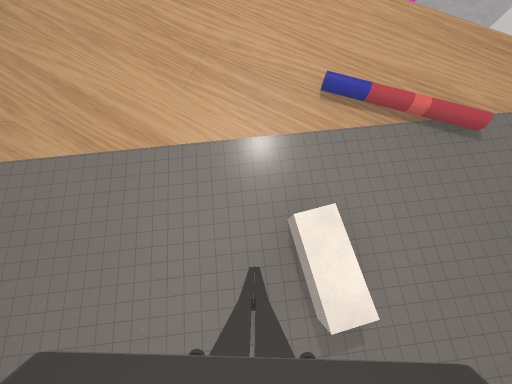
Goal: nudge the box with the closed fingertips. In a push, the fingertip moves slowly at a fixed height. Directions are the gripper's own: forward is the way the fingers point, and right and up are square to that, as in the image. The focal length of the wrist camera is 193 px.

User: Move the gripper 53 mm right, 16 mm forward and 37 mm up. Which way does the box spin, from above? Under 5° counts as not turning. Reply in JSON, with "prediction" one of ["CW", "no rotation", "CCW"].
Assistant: {"prediction": "CW"}

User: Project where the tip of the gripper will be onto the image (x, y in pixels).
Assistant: (327, 216)

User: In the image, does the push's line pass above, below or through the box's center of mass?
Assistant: Above it
